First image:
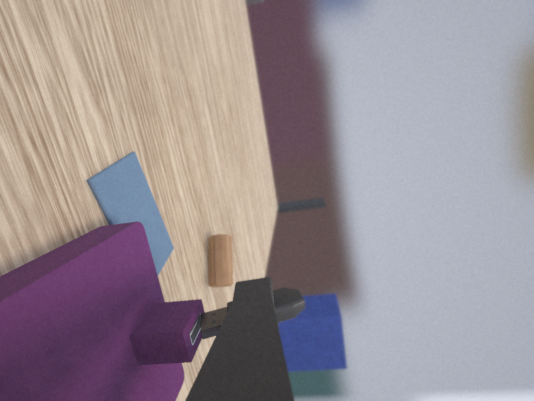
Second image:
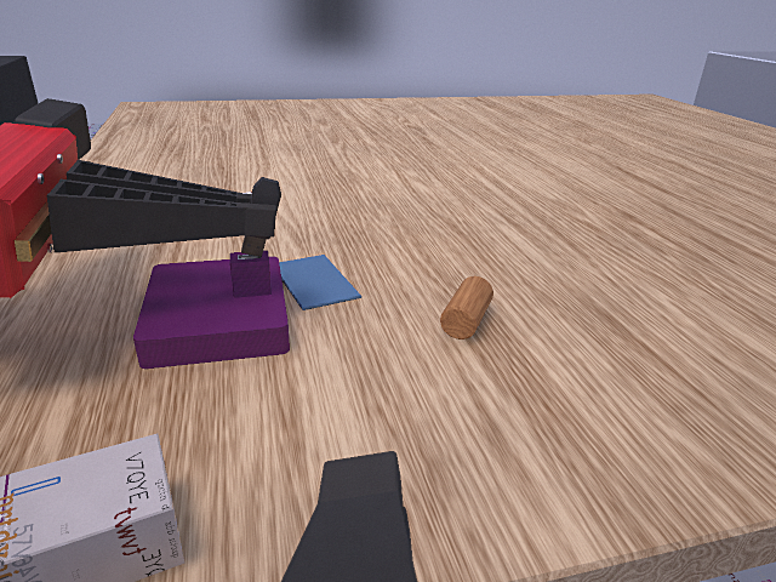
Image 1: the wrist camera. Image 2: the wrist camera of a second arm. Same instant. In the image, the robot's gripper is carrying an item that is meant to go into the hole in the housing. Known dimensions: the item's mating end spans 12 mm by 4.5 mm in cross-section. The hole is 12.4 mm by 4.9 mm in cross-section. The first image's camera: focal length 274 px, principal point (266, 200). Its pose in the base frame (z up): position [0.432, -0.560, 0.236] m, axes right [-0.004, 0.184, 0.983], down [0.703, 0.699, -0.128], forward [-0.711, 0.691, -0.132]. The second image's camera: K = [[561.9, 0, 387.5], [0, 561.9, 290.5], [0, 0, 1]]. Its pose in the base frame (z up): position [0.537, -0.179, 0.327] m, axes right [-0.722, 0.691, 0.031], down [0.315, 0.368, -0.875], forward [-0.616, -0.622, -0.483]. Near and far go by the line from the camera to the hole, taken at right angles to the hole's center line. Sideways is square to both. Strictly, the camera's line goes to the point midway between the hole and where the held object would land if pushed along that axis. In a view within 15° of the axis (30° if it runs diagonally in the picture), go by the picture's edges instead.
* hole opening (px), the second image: (249, 256)
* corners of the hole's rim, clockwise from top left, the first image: (200, 314), (202, 323), (192, 344), (189, 334)
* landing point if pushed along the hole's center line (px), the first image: (197, 326)
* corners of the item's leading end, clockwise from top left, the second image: (240, 249), (261, 254), (261, 257), (240, 253)
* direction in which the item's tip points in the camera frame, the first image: [-0.97, 0.20, -0.16]
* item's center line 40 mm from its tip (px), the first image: (290, 301)
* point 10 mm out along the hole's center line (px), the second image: (247, 240)
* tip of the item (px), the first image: (201, 326)
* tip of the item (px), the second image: (251, 253)
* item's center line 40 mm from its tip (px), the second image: (267, 189)

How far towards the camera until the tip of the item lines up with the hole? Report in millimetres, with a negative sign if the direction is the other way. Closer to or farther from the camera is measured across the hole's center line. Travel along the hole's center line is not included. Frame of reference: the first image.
1.0

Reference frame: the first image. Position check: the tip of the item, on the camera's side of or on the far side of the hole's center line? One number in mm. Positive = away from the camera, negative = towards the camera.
1.0

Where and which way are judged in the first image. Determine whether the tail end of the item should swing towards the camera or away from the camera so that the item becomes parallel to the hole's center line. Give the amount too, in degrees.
towards, 14°

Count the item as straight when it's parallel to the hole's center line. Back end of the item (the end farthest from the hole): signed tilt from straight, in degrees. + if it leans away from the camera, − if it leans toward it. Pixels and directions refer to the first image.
14°
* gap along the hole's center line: 1.9 mm
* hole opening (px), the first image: (196, 328)

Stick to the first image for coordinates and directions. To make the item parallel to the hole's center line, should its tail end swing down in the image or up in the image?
down

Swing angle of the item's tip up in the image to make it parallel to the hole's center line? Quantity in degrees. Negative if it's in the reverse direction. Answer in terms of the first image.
11
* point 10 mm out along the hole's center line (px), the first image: (219, 326)
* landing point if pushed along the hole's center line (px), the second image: (251, 256)
